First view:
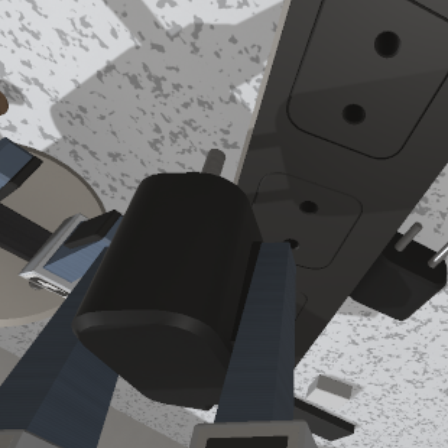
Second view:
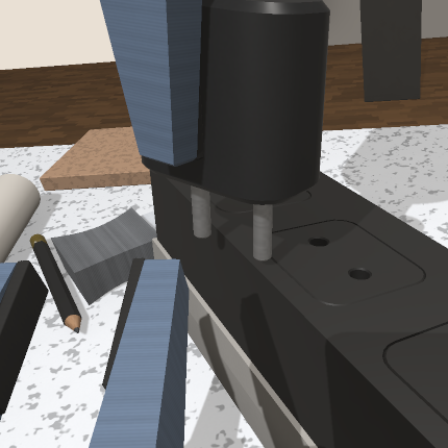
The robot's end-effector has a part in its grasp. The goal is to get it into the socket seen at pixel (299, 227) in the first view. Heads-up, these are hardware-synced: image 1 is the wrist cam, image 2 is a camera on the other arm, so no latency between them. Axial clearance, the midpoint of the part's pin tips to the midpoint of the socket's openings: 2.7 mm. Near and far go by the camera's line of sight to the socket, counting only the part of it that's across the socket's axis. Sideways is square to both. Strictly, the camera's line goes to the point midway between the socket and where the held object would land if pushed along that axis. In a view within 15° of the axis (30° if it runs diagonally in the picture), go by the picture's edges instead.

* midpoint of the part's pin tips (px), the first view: (228, 182)
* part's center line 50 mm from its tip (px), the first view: (179, 345)
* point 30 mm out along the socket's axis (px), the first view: (288, 305)
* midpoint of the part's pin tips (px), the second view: (231, 246)
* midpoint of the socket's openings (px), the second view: (338, 256)
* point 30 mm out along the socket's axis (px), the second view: (348, 140)
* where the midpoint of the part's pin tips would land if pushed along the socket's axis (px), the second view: (232, 255)
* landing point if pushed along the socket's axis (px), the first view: (230, 175)
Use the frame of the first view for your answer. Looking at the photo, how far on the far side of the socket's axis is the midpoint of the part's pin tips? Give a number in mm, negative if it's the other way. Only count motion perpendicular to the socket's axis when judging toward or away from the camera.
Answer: -14.7
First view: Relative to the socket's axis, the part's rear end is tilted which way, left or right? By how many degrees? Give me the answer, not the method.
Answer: 0°
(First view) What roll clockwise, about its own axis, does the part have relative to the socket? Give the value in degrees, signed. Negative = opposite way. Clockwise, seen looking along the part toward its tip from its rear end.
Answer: -26
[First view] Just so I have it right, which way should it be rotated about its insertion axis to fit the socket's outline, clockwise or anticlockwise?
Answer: Clockwise
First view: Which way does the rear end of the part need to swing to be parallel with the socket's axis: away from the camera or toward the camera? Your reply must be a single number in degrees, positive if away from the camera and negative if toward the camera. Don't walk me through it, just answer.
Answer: 0
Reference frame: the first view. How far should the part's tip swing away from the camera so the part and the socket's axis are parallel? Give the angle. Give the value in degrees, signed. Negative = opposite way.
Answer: 0
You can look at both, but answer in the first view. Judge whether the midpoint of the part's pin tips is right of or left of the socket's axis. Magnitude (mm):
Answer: left, 22.5 mm
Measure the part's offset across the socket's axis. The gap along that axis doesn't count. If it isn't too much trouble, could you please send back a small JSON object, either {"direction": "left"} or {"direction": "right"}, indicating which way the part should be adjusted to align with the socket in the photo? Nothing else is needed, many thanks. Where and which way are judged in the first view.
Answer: {"direction": "right"}
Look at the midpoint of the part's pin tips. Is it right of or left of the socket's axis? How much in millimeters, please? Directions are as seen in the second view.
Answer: left, 26.9 mm
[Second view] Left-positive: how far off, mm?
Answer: 26.9 mm
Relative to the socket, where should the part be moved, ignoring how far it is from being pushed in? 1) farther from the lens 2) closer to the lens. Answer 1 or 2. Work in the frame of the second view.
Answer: 1
